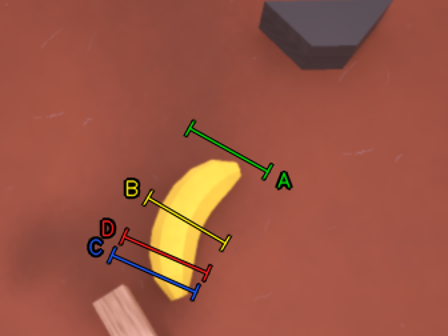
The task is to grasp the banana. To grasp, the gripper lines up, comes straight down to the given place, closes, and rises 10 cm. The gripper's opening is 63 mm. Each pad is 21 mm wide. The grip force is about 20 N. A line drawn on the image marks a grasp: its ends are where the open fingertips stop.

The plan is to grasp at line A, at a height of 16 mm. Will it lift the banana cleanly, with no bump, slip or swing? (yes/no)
no
